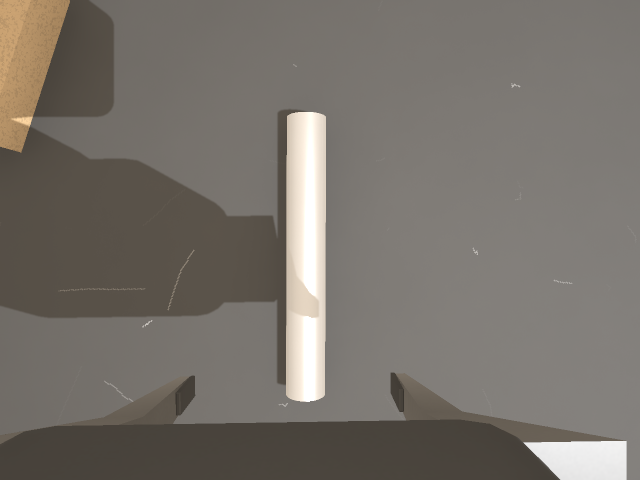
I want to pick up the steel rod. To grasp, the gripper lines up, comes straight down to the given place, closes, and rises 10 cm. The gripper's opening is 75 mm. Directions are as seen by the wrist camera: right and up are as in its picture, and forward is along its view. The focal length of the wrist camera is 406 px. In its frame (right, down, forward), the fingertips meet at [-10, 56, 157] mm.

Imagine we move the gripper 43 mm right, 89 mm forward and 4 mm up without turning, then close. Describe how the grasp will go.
A finger hits the steel rod on the way in.

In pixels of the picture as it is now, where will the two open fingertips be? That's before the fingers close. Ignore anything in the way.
[311, 326] and [436, 325]

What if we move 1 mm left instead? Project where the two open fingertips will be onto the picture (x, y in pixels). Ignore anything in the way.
[192, 385] and [387, 382]

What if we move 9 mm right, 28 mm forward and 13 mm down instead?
[235, 392] and [400, 390]
